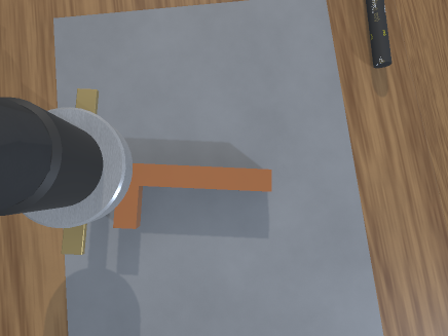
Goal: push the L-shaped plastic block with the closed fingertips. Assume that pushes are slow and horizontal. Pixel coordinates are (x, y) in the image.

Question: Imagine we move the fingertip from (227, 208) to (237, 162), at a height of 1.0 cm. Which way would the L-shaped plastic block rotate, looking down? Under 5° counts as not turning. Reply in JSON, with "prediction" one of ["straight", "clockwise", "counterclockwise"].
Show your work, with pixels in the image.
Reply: In the image, it goes mostly up.
The center of mass is at (180, 183).
The push's line passes right of the center of mass.
Pushing up, right of the center of mass, turns it counterclockwise.
Answer: {"prediction": "counterclockwise"}
